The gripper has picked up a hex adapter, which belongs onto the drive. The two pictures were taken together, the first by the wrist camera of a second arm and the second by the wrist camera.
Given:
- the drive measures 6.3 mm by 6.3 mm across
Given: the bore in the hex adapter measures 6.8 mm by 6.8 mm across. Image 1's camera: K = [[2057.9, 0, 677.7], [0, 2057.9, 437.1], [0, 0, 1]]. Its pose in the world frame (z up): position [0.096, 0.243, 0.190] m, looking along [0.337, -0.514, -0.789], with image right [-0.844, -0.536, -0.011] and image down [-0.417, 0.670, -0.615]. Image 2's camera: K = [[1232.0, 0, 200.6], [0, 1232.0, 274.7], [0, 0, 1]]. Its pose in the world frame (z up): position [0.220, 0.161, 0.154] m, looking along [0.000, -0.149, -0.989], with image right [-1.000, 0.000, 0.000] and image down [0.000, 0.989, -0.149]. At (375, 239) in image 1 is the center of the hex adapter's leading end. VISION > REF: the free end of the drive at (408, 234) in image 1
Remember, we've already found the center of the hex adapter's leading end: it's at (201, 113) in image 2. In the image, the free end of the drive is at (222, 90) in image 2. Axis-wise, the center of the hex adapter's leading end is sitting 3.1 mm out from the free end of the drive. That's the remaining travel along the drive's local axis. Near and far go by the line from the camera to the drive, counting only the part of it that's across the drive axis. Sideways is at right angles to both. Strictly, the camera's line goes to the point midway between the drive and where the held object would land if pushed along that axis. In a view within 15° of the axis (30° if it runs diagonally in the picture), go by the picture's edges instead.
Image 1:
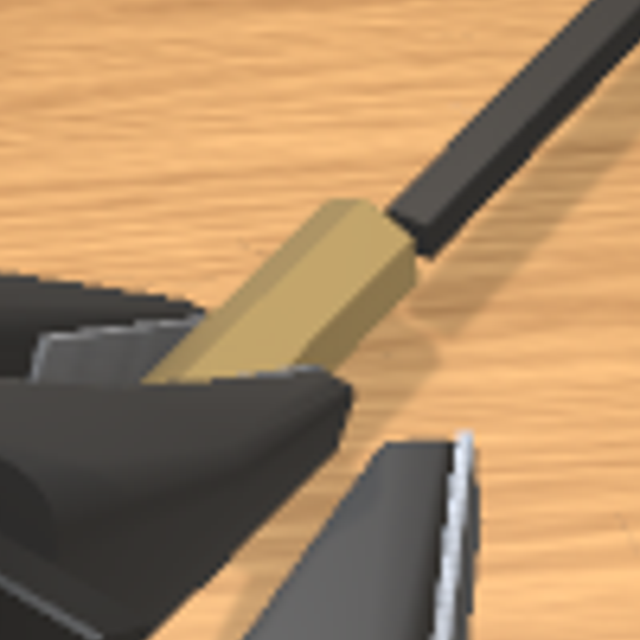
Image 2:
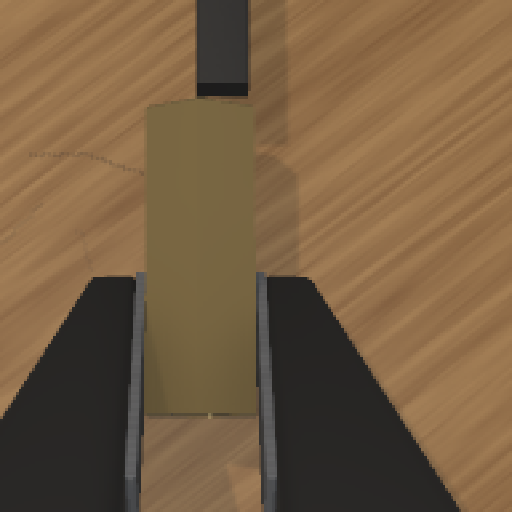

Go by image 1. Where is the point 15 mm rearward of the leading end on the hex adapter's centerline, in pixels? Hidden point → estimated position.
(296, 319)
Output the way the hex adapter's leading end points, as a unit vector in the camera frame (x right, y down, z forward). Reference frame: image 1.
[0.54, -0.67, 0.51]
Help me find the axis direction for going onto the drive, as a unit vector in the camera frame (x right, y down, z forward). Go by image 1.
[0.54, -0.67, 0.51]
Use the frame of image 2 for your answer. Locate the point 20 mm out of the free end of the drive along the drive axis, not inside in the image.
(222, 253)
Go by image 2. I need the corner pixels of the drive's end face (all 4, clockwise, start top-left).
(195, 82), (249, 82), (247, 97), (196, 97)
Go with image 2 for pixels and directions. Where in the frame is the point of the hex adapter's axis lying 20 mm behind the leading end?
(201, 279)
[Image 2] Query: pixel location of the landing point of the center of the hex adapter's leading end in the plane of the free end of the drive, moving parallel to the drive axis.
(201, 88)
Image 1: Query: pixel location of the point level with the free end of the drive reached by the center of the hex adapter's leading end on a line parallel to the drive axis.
(390, 223)
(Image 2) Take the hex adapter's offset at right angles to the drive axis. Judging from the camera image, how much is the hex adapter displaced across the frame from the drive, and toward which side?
3 mm toward the left
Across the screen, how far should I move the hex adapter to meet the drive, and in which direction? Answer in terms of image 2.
3 mm to the right
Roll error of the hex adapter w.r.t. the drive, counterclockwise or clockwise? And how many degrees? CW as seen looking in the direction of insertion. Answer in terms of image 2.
Clockwise, 28°
